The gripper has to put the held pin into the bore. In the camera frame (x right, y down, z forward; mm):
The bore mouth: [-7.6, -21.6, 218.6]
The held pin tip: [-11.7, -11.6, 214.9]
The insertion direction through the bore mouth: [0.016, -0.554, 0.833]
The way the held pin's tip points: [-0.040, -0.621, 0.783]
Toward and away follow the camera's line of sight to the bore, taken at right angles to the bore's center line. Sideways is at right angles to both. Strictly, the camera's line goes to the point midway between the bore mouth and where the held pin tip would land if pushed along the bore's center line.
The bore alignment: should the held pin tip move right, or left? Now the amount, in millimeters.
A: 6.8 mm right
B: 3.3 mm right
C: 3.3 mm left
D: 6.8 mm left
B
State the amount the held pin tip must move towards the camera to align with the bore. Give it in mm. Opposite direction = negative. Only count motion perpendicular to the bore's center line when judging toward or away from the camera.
6.7
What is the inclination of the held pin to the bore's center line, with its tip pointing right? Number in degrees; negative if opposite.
-4
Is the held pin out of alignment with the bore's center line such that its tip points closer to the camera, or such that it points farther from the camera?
closer
